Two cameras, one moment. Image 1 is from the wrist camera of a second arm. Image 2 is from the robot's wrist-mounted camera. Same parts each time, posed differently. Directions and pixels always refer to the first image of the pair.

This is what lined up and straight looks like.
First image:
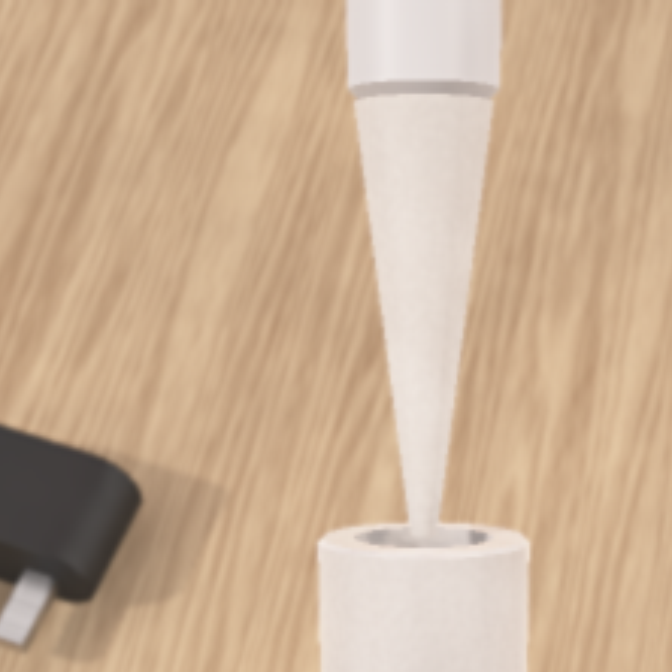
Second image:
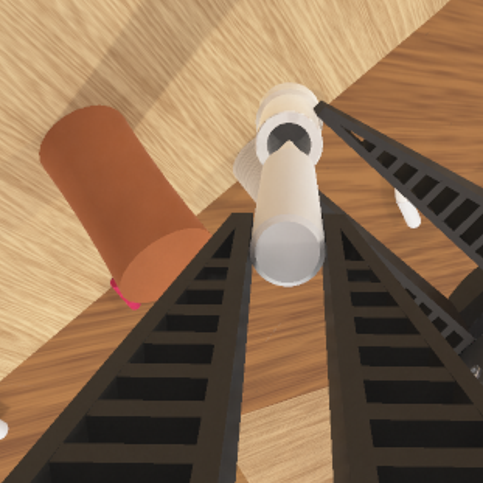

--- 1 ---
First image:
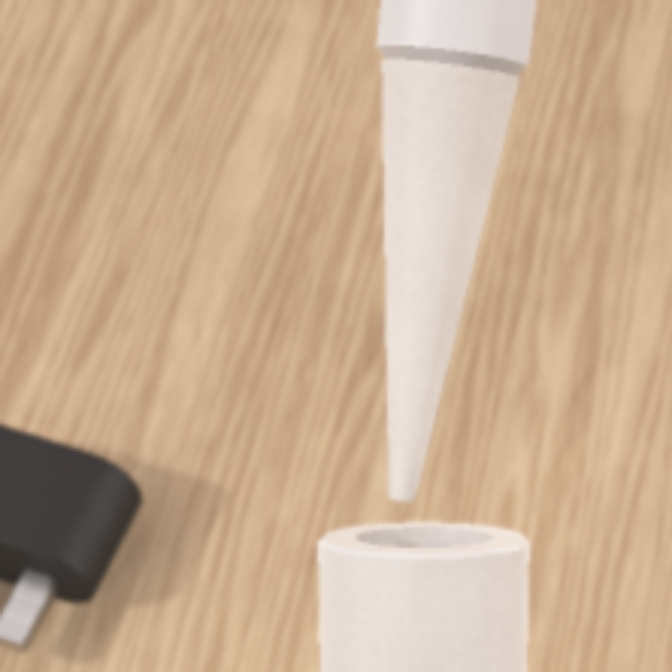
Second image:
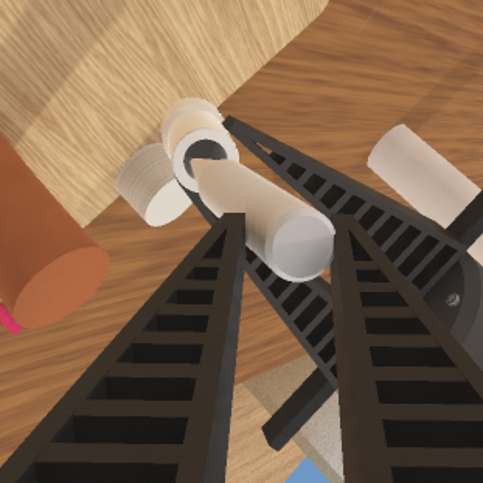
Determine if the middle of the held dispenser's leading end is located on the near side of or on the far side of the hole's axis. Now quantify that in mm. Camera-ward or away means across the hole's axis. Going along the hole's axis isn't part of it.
Far side, 2.8 mm
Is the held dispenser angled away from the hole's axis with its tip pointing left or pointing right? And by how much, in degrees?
Left, 7 degrees
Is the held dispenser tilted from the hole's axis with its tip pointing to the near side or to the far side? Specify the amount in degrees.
Far side, 4 degrees
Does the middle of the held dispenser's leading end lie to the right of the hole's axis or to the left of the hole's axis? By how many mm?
Left, 2.0 mm
